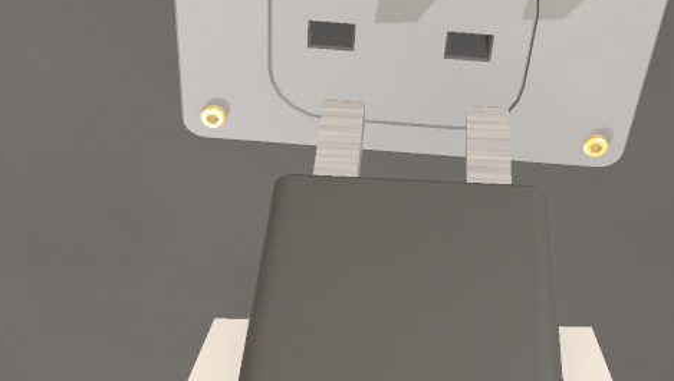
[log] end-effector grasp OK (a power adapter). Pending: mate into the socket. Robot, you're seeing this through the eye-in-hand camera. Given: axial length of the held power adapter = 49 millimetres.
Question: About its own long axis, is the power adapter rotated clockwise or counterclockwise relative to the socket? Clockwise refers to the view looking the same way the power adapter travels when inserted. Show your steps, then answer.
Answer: Across its tip, its midline runs from (324, 105) to (507, 113)
Matched to the socket, that would run from (324, 101) to (506, 117)
So it's rolled about 4° counterclockwise
Answer: Counterclockwise
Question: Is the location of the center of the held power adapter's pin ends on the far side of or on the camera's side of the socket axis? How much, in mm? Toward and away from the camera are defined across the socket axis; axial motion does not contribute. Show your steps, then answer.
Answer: Tip at (415, 109), socket at (400, 41)
Gap along the axis ≈ 8.9 mm
Pushed straight in, it lands at (415, 76)
Its miss has a component of 34.9 px away from the camera
Scale that way ≈ 5.12 px/mm
Offset = 34.9 / 5.12 = 6.8 mm
Answer: 6.8 mm to the far side
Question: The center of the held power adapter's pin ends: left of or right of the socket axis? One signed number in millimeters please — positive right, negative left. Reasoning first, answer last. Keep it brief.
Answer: Tip at (415, 109), socket at (400, 41)
Gap along the axis ≈ 8.9 mm
Pushed straight in, it lands at (415, 76)
Its miss has a component of 16.3 px right
Scale that way ≈ 6.19 px/mm
Offset = 16.3 / 6.19 = 2.6 mm
Answer: 2.6
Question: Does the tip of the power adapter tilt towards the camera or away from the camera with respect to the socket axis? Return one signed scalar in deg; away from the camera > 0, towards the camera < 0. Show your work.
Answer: Tip at (415, 109)
30 mm back along its center line: (406, 290)
If it were straight, that would be at (415, 255)
The difference has a component of 41.5 px away from the camera
At about 5.39 px/mm, that's 41.5 / 5.39 = 7.7 mm
Its tail end leans asin(7.7 / 30) = 15° that way, so its tip points towards the camera
Answer: -15
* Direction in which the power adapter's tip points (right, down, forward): [0.06, -0.74, 0.67]
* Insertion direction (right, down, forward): [0.02, -0.54, 0.84]
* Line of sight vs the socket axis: 33°
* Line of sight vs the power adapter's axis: 52°
